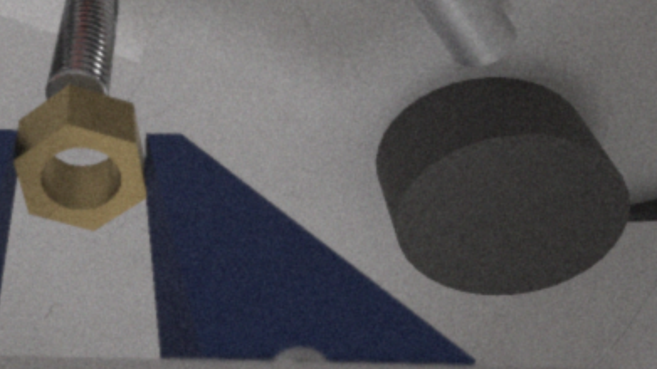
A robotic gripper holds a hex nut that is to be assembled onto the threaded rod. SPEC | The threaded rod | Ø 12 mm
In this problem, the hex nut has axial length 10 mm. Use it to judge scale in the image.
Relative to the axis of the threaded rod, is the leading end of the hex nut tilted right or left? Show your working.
Leading end at (82, 136)
10 mm back along its center line: (81, 178)
If it were straight, that would be at (75, 180)
The difference has a component of 5.1 px right
At about 6.38 px/mm, that's 5.1 / 6.38 = 0.8 mm
Its rear end leans asin(0.8 / 10) = 5° that way, so its leading end points left
=> left
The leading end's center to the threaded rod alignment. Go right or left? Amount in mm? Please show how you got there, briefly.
Leading end at (82, 136), threaded rod at (76, 97)
Gap along the axis ≈ 11.8 mm
Pushed straight on, it lands at (88, 92)
Its miss has a component of 11.5 px right
Scale that way ≈ 5.5 px/mm
Offset = 11.5 / 5.5 = 2.1 mm
=> 2.1 mm left
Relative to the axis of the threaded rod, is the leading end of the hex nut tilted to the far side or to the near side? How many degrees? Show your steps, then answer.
If it were straight, the hex nut would be seen about 42° from end-on
It's seen about 40° from end-on
Its rear end leans 42 - 40 = 2° to the near side, so its leading end points to the far side
=> 2 degrees to the far side
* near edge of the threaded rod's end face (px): (80, 72)
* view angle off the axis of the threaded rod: 39 degrees
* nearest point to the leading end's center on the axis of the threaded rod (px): (68, 142)
